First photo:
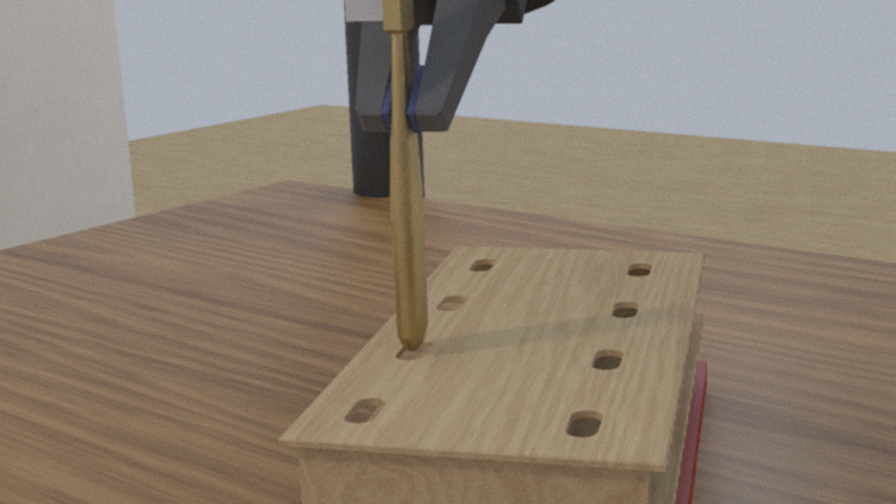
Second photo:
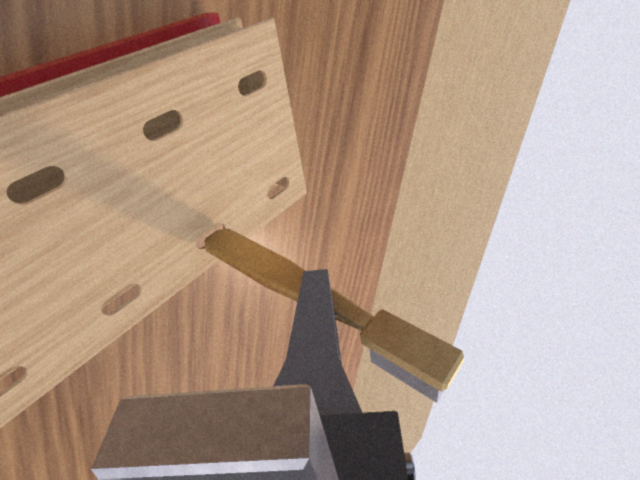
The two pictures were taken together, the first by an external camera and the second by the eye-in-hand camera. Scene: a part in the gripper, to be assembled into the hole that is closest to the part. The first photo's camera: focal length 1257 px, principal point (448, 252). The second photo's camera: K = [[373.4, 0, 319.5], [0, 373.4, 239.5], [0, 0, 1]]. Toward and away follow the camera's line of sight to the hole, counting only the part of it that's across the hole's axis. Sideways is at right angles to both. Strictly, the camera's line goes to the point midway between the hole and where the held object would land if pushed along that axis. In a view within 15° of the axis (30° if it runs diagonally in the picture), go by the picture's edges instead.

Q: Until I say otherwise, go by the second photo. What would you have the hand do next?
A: It's lined up and straight, so push it straight in.
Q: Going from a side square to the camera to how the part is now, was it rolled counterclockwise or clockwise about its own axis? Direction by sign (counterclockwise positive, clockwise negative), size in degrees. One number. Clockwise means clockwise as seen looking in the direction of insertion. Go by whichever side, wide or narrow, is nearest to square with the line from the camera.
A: -30
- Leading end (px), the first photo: (413, 345)
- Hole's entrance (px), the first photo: (413, 350)
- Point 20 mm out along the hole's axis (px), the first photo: (410, 270)
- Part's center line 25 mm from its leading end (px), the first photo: (409, 245)
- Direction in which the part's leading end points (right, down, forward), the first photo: [0.04, 0.97, 0.25]
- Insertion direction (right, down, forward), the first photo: [0.04, 0.97, 0.25]
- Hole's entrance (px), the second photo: (211, 235)
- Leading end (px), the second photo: (212, 236)
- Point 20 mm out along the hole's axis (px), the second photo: (243, 254)
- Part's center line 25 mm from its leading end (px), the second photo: (254, 260)
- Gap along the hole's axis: 1.2 mm
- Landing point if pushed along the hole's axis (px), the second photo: (211, 235)
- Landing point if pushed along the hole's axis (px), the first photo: (413, 350)
